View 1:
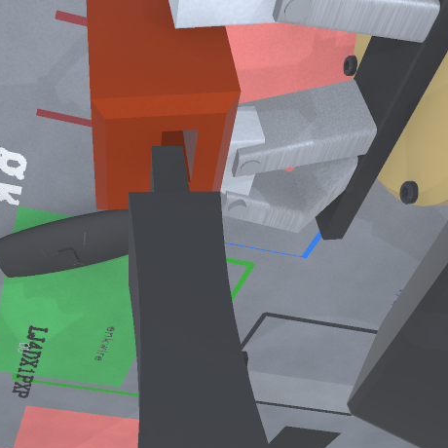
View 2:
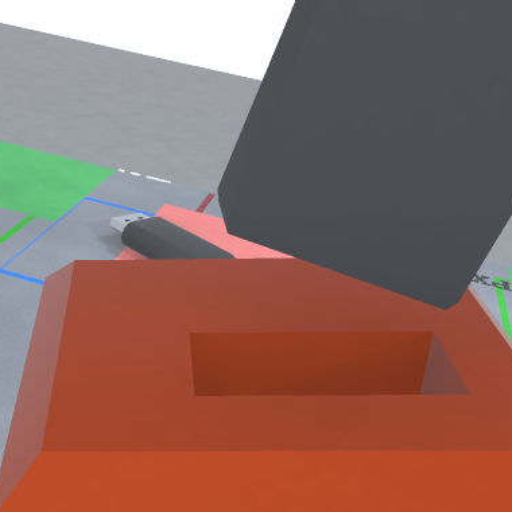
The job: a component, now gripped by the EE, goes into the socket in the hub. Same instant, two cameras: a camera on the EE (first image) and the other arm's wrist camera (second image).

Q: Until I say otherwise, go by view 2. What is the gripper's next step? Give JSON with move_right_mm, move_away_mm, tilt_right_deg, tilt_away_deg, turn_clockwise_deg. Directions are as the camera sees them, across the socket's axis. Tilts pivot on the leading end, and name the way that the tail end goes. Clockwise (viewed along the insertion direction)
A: {"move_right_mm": 0.3, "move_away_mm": -2.6, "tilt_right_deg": -19, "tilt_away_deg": -9, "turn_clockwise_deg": 0}
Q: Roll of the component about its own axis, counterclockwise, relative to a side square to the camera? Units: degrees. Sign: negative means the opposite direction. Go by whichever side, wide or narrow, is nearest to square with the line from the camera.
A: 19
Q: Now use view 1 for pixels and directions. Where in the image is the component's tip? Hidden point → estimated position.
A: (165, 177)
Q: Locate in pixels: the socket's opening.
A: (177, 158)
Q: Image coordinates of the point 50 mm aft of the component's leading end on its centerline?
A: (186, 382)
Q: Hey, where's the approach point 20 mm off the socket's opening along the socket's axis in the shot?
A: (189, 246)
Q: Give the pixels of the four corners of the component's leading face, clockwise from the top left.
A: (151, 146), (181, 146), (177, 205), (150, 206)
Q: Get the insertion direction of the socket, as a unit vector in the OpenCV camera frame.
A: [-0.03, -0.85, 0.53]
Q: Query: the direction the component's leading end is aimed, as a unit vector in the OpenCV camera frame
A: [0.05, -0.61, 0.79]
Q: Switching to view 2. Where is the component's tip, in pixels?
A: (328, 254)
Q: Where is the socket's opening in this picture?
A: (320, 361)
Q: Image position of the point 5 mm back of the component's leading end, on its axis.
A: (375, 160)
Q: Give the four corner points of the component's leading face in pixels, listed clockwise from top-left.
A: (218, 202), (416, 272), (445, 310), (227, 233)
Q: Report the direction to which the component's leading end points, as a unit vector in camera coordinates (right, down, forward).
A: [-0.33, 0.81, 0.48]
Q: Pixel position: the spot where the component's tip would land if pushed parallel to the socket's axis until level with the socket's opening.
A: (318, 336)
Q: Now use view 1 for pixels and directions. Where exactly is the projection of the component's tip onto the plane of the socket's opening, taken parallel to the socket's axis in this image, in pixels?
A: (162, 157)
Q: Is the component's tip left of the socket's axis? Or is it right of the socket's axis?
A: left
